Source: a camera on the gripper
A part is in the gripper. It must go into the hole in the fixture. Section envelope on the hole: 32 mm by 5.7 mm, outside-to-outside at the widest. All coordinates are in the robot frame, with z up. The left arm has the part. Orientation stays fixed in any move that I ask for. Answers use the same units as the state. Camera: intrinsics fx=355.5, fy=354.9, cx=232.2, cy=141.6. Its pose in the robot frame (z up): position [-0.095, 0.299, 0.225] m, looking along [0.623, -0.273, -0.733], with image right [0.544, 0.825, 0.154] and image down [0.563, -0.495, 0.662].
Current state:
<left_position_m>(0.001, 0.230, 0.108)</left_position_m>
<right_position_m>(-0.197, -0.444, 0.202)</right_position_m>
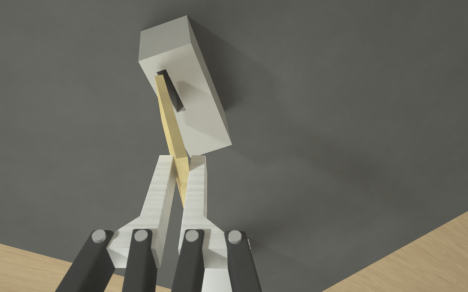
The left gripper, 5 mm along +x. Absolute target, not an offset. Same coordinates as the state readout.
(0.006, 0.230, 0.108)
